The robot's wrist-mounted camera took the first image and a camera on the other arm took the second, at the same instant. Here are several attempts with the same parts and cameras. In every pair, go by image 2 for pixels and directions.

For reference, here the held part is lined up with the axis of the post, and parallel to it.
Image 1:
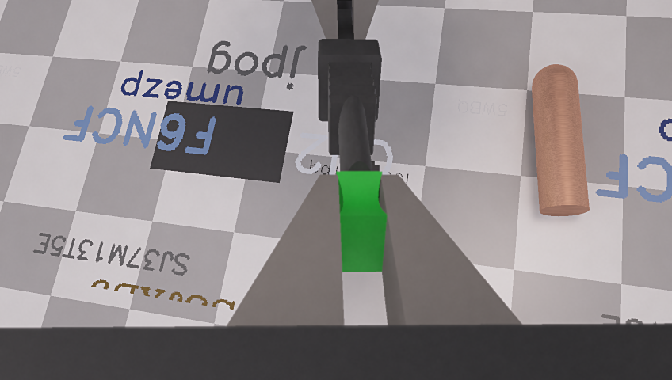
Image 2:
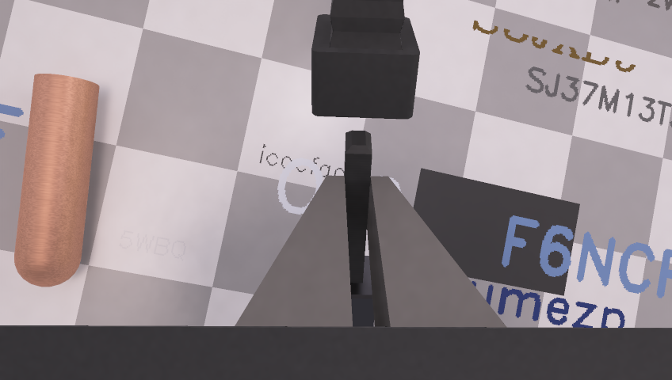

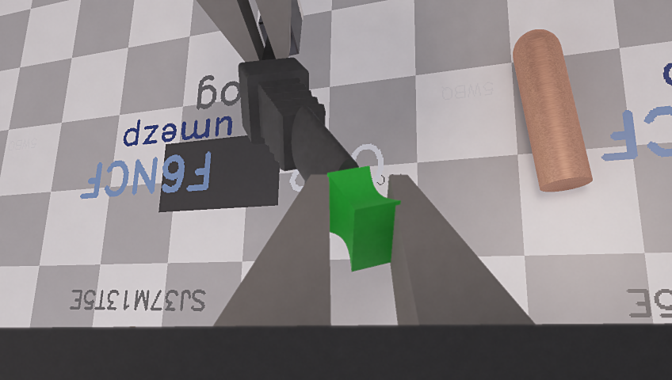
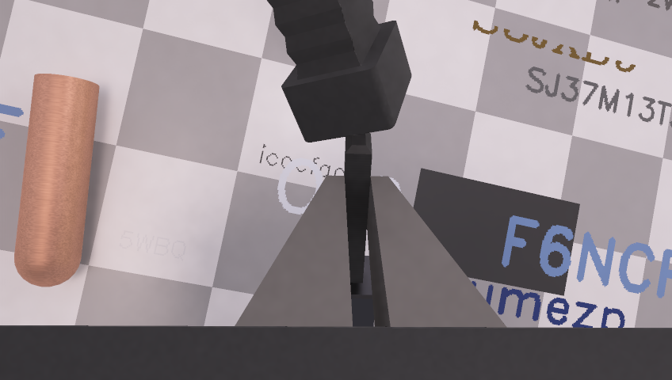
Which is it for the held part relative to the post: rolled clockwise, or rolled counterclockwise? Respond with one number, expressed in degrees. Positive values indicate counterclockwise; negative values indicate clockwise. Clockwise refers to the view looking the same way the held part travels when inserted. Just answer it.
-14.6

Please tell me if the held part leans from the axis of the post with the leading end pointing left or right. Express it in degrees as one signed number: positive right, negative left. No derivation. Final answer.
20.8

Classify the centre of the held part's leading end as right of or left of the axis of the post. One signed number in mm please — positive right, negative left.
0.0
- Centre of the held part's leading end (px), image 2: (360, 108)
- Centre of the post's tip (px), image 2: (358, 137)
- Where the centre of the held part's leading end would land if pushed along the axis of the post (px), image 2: (359, 137)
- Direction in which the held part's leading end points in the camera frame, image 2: [0.33, 0.78, 0.53]

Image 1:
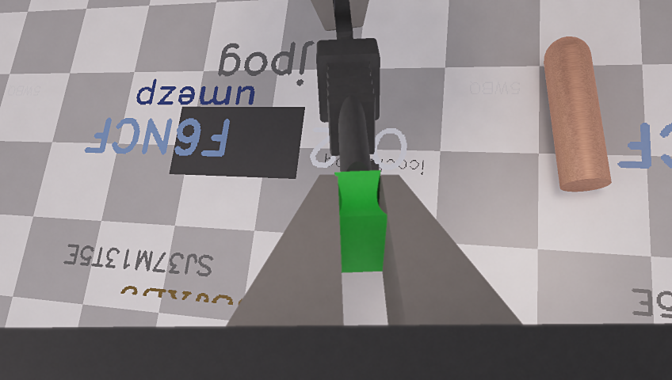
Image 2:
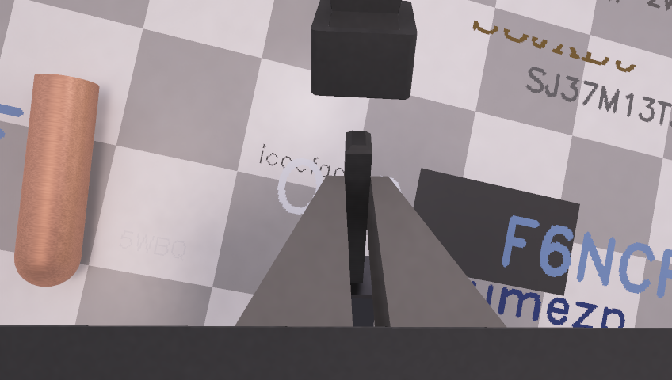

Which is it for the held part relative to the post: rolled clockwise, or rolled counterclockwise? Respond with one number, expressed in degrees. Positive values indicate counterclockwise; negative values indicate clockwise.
-2.3

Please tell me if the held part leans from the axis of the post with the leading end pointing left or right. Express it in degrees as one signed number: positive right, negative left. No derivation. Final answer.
0.0

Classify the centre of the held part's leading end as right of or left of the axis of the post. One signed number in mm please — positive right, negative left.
-0.1
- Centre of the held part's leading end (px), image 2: (361, 75)
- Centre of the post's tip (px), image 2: (358, 137)
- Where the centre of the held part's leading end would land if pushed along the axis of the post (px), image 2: (358, 129)
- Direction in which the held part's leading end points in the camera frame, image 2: [-0.02, 0.83, 0.56]
